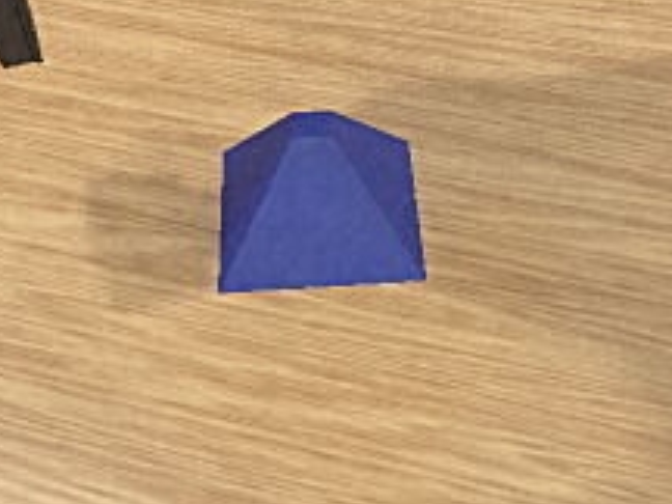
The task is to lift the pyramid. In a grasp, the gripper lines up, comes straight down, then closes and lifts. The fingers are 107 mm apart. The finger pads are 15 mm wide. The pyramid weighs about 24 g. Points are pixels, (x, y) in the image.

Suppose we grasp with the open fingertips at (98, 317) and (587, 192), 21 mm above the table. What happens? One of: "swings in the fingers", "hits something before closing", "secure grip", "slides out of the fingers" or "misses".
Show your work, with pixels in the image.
Way in: clear.
Between the pads: nothing. They close 14 mm to the side of it.
Answer: misses
